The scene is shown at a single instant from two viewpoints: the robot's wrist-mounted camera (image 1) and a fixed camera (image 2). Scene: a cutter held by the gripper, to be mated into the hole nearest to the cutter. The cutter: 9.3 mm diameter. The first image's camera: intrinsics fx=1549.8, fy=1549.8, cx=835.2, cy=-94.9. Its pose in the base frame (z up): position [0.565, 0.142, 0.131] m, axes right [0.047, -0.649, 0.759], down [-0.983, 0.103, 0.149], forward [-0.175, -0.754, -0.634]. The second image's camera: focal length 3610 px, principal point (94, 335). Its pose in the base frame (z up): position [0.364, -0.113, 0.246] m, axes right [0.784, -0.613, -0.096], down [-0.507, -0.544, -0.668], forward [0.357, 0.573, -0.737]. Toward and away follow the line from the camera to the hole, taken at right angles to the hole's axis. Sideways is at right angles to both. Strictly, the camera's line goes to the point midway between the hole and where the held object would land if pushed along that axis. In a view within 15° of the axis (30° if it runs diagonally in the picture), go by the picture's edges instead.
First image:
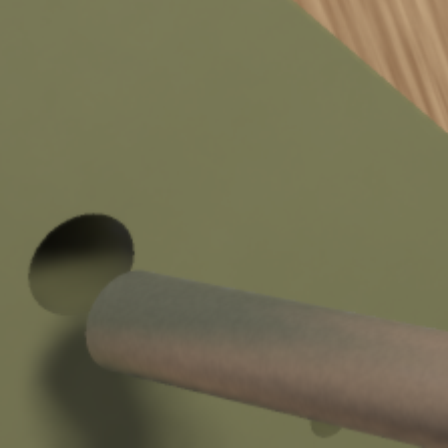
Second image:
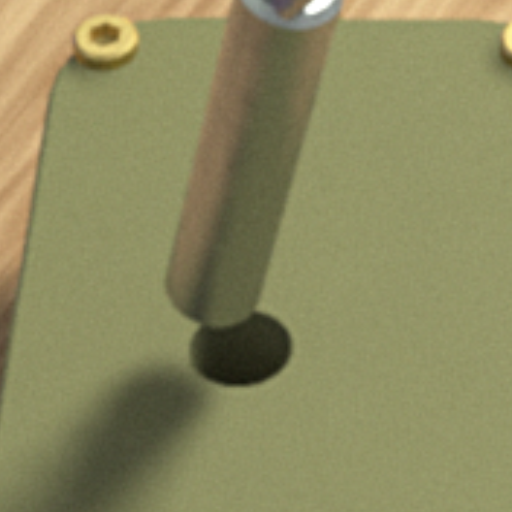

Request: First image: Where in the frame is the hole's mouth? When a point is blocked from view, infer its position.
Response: (82, 264)
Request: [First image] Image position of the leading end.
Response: (122, 319)
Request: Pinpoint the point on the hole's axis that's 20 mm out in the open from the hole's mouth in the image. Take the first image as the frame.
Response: (183, 330)
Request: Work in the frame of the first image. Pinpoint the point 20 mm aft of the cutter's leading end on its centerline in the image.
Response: (277, 353)
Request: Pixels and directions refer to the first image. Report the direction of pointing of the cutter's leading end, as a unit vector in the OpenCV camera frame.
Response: [-0.89, -0.03, 0.45]
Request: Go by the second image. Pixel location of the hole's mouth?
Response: (240, 348)
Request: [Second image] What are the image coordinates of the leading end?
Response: (211, 292)
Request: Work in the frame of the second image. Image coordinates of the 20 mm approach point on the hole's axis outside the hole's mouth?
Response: (226, 205)
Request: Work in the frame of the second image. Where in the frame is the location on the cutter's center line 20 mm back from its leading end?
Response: (244, 166)
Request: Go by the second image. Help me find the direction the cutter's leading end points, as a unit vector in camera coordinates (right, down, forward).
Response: [-0.12, 0.56, 0.82]
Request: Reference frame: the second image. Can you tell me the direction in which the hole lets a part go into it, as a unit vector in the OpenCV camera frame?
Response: [0.10, 0.67, 0.74]
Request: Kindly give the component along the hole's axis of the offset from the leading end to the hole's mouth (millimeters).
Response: 9.4 mm
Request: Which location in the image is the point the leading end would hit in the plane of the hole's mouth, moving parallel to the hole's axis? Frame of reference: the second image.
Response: (218, 357)
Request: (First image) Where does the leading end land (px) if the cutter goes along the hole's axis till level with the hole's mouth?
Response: (77, 288)
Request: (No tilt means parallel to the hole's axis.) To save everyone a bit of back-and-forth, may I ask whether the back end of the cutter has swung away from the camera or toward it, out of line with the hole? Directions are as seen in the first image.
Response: Away
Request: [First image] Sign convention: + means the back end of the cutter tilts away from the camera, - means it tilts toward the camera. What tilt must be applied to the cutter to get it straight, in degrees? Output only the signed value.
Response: -6
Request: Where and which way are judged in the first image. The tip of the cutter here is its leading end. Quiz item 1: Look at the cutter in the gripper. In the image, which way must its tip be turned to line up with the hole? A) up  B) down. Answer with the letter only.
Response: A
